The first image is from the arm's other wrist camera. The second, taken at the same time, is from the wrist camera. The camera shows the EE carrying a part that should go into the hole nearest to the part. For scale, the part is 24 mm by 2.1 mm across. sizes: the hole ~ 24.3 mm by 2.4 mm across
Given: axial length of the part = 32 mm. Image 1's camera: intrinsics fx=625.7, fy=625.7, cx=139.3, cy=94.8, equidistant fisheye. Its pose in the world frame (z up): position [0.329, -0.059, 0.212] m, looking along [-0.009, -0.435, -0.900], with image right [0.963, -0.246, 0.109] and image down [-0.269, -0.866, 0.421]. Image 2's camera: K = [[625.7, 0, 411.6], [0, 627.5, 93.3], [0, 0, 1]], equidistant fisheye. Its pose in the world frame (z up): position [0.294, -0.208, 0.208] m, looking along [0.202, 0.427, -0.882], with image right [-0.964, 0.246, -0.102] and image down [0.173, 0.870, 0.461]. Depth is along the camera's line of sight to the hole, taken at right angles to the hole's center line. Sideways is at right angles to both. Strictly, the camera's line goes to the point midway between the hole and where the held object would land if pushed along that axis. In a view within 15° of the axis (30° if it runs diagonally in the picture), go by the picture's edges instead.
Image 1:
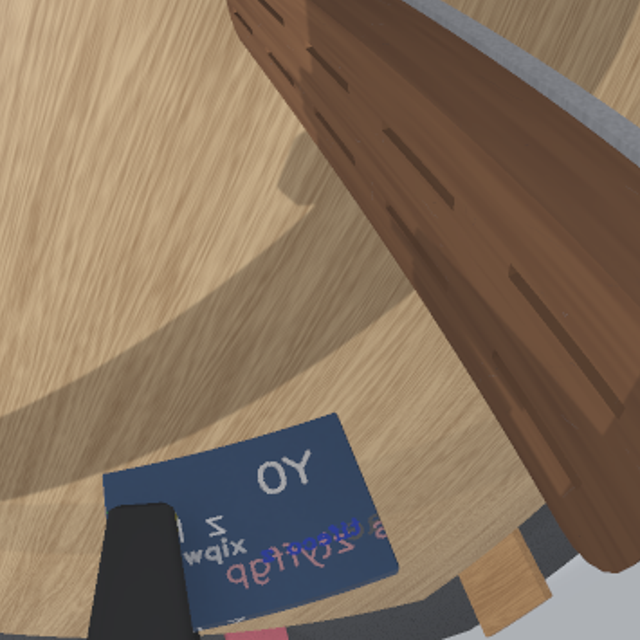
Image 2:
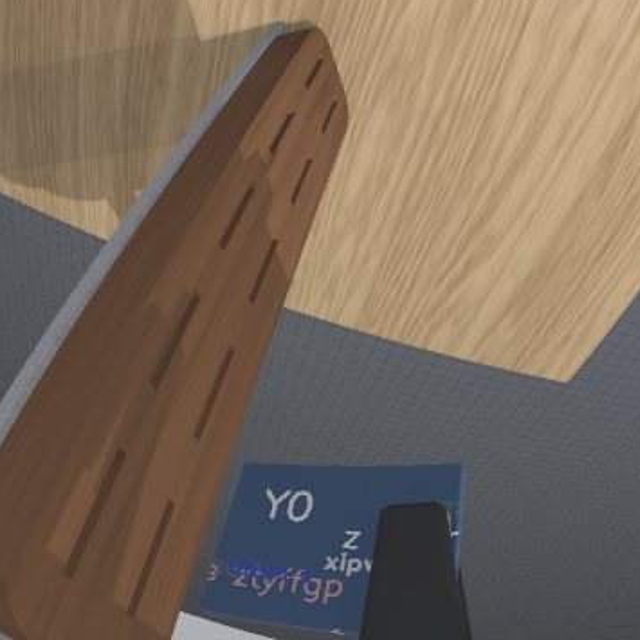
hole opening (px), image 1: (534,416)
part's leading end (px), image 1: (366,488)
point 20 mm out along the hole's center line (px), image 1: (396,478)
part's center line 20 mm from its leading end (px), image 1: (207,536)
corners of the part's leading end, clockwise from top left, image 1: (336,411), (400,567), (398,573), (336,419)
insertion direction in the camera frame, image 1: [0.96, -0.27, -0.01]
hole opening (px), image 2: (95,512)
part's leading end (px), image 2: (224,535)
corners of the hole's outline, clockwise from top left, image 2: (118,447), (126,455), (72,579), (62,573)
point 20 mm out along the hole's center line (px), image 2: (200,532)
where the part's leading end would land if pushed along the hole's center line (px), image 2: (95,511)
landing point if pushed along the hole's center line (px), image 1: (534,416)

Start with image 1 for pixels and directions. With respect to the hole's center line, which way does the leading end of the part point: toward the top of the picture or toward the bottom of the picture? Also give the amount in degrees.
0 degrees

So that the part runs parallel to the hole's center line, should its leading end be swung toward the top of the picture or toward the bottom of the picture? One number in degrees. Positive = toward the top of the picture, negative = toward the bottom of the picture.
0

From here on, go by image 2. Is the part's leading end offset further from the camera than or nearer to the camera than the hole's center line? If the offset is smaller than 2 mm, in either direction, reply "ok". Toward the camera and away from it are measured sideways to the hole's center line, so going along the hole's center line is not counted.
ok

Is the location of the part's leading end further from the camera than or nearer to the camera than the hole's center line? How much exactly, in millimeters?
further, 0.1 mm
